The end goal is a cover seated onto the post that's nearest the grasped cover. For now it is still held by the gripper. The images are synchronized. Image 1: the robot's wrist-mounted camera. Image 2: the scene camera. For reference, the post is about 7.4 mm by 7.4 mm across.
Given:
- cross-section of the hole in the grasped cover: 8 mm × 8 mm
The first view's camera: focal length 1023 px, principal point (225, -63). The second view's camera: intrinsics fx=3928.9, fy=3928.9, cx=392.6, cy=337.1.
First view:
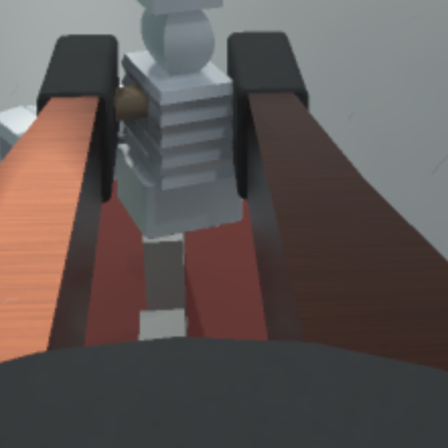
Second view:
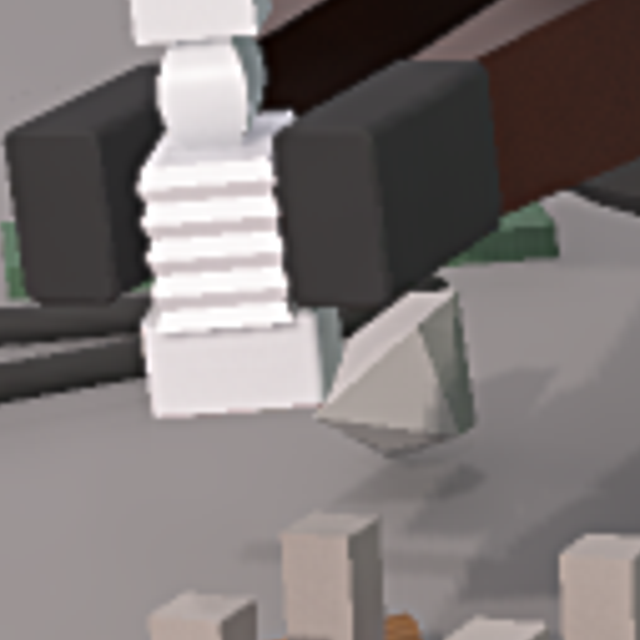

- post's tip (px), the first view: (162, 324)
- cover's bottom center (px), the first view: (178, 207)
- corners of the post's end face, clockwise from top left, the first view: (140, 311), (184, 308), (185, 337), (139, 340)
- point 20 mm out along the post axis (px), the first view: (156, 215)
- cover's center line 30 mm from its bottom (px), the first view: (176, 35)
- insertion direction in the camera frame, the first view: [0.03, 0.96, 0.28]
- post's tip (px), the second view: (330, 524)
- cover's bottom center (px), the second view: (249, 387)
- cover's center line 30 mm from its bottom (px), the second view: (212, 86)
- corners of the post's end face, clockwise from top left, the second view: (280, 532), (312, 512), (379, 517), (347, 537)
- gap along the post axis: 16.0 mm
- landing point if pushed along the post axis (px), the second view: (260, 546)
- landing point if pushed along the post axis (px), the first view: (182, 290)
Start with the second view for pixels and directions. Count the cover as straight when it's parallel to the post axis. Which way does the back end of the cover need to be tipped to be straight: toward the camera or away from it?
The back end needs to be tipped away from the camera.
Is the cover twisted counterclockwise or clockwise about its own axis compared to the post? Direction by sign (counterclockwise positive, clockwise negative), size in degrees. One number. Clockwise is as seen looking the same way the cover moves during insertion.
19.2
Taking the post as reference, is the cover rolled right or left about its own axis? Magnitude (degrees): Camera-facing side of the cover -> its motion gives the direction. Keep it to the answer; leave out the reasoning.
right, 19.2 degrees
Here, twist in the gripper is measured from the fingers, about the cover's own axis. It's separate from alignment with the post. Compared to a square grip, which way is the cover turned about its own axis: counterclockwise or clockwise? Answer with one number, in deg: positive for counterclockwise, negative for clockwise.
19.2
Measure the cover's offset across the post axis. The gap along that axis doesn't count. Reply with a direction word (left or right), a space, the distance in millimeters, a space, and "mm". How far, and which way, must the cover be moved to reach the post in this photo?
right 7.0 mm
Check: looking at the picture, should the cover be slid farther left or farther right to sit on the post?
Farther right
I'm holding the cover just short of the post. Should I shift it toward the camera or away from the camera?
I should shift it away from the camera.
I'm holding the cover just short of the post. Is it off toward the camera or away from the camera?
It's off toward the camera.
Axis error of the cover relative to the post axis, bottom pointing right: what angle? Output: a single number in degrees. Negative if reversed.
3.3
